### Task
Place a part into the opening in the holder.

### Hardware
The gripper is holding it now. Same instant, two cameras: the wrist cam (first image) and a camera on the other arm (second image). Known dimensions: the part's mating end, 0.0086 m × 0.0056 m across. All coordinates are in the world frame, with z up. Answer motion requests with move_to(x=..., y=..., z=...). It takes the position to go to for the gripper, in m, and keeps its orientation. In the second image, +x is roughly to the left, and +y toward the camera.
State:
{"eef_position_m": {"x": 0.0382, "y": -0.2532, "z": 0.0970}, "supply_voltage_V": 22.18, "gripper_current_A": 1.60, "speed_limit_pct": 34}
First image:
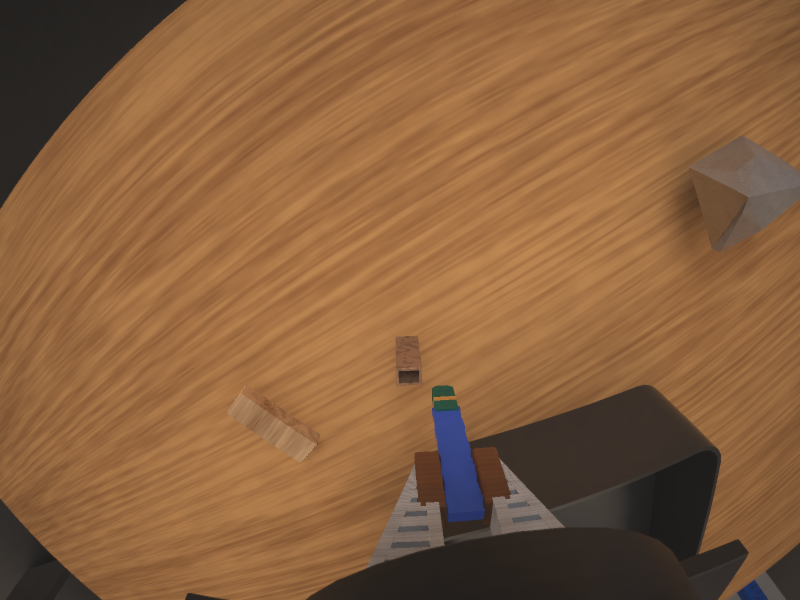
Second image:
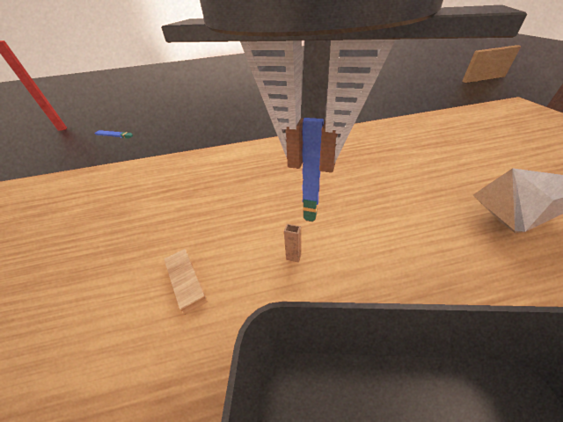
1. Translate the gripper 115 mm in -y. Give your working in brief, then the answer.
Now at {"x": 0.0382, "y": -0.2532, "z": 0.0970}
Move by {"x": 0.0000, "y": -0.1150, "z": 0.0000}
x: 0.0382 + 0.0000 = 0.0382
y: -0.2532 - 0.1150 = -0.3682
z: 0.0970 + 0.0000 = 0.0970
Answer: move_to(x=0.0382, y=-0.3682, z=0.0970)
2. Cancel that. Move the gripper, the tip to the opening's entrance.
move_to(x=0.0505, y=-0.2582, z=0.0844)
